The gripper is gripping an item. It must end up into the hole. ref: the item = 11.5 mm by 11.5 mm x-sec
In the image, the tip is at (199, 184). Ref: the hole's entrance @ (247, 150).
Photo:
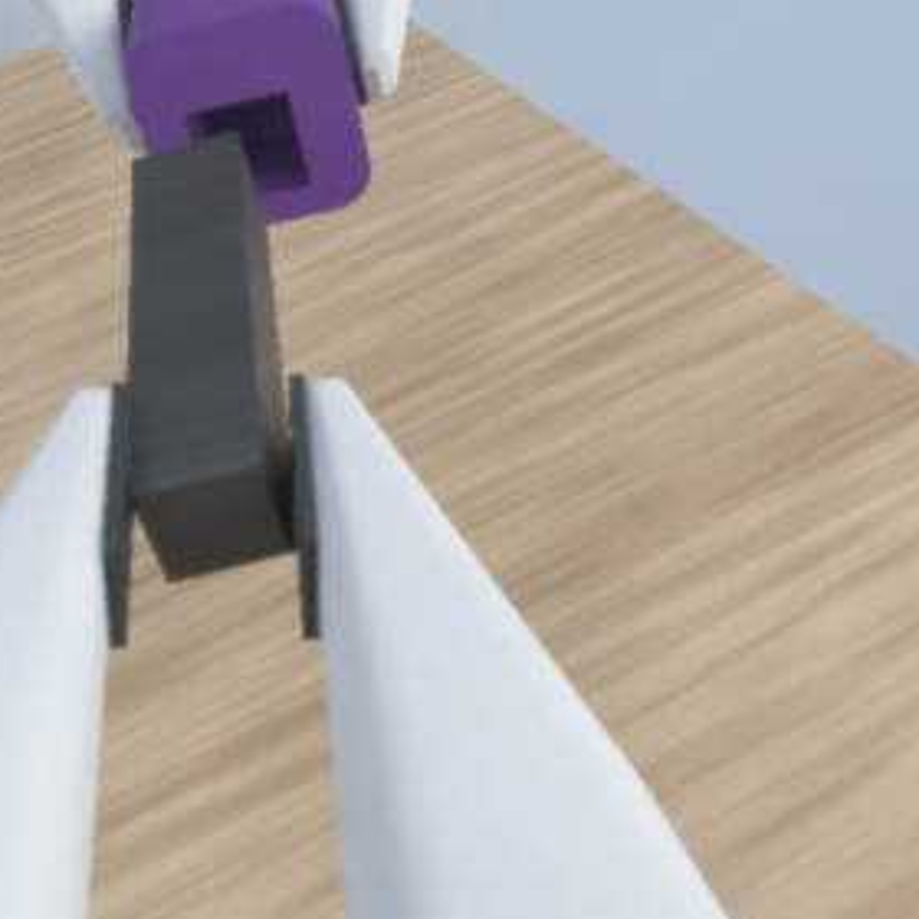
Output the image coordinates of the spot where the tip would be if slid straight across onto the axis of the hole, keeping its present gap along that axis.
(250, 192)

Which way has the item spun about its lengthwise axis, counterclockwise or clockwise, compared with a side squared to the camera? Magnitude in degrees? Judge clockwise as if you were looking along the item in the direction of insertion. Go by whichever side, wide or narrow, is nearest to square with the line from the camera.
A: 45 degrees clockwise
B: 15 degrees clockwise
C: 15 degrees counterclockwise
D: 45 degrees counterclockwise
C

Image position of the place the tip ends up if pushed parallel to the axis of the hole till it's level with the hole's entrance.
(200, 142)

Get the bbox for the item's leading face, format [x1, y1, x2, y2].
[140, 134, 258, 233]

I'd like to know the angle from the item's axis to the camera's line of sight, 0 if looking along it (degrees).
35 degrees

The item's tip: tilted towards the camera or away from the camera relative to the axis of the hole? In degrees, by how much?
towards, 8 degrees

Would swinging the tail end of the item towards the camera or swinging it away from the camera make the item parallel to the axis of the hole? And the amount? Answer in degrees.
towards, 8 degrees

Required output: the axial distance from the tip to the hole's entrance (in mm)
11 mm

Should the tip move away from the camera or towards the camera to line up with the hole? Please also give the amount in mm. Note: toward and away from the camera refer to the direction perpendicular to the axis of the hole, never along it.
away, 1 mm

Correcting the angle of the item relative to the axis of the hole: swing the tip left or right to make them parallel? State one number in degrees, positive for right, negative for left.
1

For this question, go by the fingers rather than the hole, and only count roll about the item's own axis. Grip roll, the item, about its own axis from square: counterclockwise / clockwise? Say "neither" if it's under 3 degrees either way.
counterclockwise

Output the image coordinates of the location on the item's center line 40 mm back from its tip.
(211, 454)
